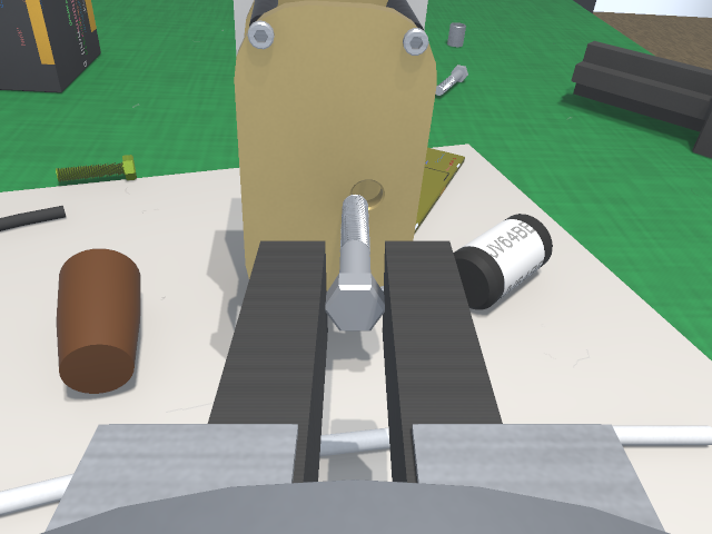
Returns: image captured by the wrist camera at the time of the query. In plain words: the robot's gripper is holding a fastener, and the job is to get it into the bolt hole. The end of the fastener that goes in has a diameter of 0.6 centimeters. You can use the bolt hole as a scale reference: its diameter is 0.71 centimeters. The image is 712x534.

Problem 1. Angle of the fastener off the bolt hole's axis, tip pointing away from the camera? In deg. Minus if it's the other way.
7
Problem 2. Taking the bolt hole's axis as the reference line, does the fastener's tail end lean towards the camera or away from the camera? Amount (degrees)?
7° towards
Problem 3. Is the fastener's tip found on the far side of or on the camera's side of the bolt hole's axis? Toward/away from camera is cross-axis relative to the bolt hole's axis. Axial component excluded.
far side
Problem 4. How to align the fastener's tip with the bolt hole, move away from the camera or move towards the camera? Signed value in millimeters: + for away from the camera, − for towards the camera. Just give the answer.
-1.9
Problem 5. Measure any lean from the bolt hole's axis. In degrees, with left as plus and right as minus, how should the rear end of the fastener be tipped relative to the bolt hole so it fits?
-3°
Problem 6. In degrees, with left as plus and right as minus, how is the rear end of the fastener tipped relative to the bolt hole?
+3°
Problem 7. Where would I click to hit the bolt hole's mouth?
[367, 195]
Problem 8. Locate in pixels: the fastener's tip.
[355, 205]
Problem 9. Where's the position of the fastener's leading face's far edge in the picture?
[357, 217]
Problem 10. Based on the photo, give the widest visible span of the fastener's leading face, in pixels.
25
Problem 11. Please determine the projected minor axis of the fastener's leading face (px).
23
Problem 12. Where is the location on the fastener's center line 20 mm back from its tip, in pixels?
[355, 248]
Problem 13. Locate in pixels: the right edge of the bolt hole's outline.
[382, 192]
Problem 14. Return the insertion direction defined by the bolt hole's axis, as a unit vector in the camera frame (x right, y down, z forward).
[-0.08, -0.61, 0.79]
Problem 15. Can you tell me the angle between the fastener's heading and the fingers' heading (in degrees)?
0
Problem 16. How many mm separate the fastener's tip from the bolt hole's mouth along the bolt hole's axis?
0.5 mm
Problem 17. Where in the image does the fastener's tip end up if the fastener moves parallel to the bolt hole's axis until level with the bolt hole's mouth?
[354, 204]
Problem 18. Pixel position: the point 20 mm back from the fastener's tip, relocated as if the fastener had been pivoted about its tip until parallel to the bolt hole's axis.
[363, 257]
